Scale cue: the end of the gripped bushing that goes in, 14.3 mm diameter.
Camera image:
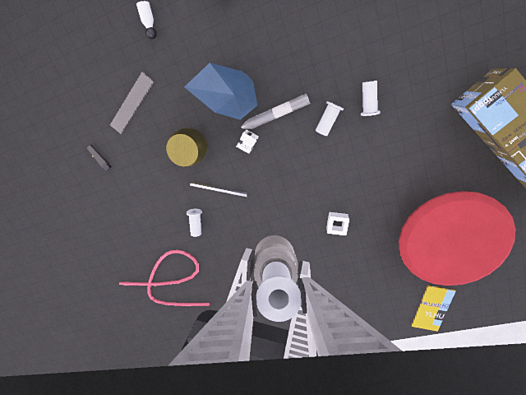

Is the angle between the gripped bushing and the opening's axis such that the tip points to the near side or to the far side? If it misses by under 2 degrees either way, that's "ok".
ok
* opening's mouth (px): [276, 274]
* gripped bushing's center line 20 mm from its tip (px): [277, 288]
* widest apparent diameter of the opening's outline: 28 px
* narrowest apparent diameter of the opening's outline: 27 px
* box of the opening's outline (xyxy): [262, 260, 289, 287]
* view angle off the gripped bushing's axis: 18 degrees
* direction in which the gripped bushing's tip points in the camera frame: [0.02, -0.06, 1.00]
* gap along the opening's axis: 1.8 mm
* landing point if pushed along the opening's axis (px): [276, 273]
